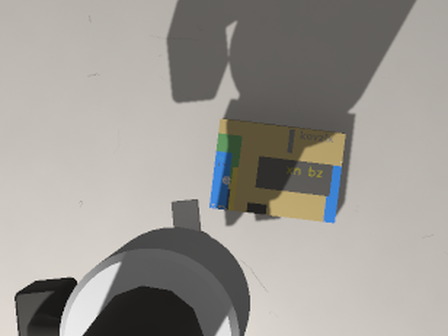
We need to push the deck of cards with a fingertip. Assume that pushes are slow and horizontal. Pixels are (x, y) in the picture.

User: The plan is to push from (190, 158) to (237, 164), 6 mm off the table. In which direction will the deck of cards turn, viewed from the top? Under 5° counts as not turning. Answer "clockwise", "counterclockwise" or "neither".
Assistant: neither
